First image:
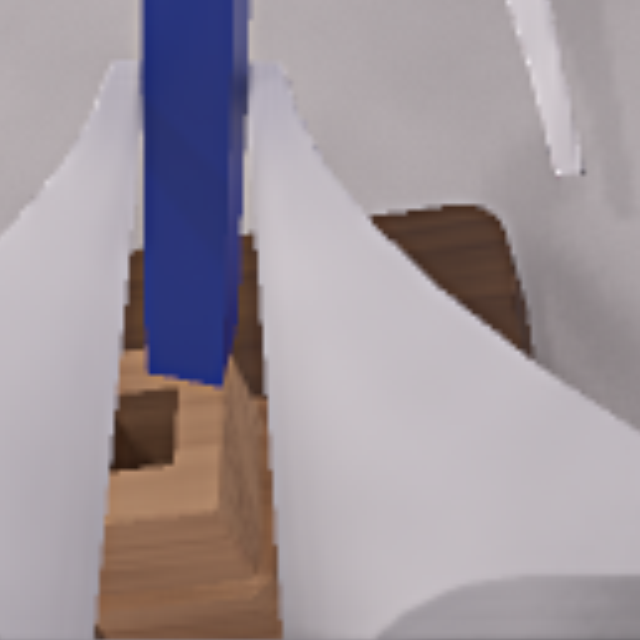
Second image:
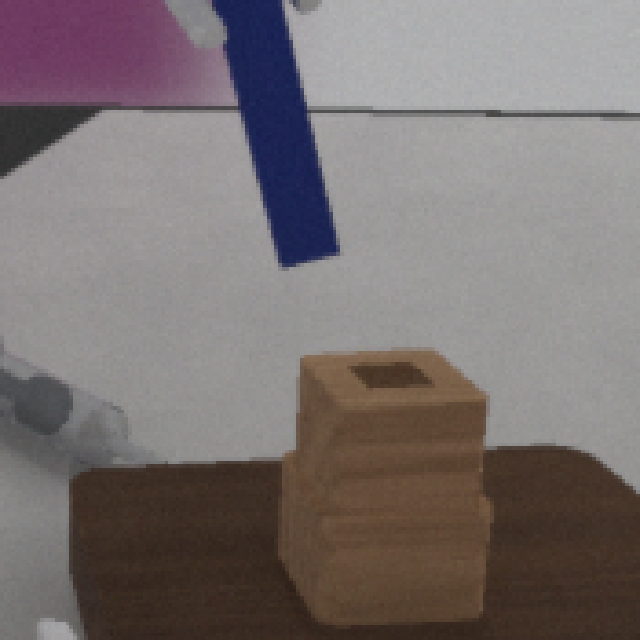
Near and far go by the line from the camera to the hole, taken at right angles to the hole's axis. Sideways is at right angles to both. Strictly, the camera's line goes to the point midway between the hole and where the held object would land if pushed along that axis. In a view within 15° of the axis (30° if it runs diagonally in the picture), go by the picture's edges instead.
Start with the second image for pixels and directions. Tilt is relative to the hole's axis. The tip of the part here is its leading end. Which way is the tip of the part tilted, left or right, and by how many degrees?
Right, 14 degrees
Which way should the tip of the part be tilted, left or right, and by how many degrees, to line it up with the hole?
Left, 14 degrees
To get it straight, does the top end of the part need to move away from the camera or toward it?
Away
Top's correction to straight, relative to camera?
10° away from the camera.
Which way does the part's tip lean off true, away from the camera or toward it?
Away
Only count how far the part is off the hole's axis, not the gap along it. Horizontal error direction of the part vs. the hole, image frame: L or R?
L
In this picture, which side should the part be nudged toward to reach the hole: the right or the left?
It should be nudged toward the right.
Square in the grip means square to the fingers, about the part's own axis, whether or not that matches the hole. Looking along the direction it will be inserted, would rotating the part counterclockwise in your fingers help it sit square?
Yes
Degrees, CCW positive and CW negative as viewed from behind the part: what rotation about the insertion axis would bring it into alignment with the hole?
9°
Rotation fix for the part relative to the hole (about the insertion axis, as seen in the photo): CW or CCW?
CCW
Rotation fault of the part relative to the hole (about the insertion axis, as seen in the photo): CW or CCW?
CW
